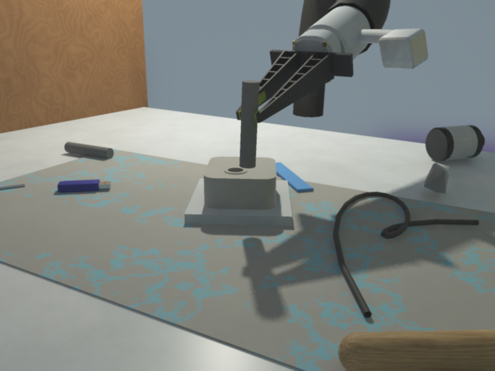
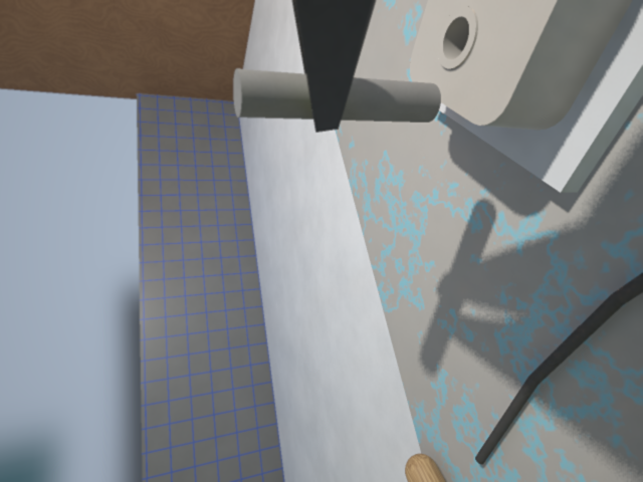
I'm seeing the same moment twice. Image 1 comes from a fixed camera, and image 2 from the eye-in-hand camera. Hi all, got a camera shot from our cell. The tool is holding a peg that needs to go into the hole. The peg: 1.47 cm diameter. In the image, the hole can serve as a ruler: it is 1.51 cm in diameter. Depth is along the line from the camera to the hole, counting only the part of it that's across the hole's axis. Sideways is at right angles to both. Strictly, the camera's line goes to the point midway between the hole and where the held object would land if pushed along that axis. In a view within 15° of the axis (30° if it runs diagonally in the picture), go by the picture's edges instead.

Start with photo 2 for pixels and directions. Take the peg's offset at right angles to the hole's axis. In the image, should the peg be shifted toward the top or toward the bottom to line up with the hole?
Toward the top

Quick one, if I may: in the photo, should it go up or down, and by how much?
Up, 24 mm

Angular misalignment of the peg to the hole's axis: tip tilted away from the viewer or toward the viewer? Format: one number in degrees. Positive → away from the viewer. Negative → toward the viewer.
1
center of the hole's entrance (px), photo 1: x=235, y=169
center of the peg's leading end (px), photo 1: x=247, y=165
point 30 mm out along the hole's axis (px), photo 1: x=235, y=139
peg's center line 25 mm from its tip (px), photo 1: x=248, y=138
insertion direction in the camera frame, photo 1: [-0.01, 0.95, 0.32]
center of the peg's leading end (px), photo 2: x=428, y=103
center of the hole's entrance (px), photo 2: x=455, y=38
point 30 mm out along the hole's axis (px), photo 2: x=389, y=26
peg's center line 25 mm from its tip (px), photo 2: x=373, y=100
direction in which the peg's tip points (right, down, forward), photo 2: [0.93, -0.09, 0.36]
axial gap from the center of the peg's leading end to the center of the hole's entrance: 11 mm
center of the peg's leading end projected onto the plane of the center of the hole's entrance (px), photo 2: x=450, y=105
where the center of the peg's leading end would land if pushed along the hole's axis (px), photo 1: x=247, y=177

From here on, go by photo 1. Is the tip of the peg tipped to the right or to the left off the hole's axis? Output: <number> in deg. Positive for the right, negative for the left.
-2

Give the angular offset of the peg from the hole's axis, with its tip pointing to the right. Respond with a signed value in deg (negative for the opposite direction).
-2

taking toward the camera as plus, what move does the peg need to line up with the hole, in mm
-23 mm

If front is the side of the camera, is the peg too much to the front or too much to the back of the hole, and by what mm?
Too much to the front, 23 mm.
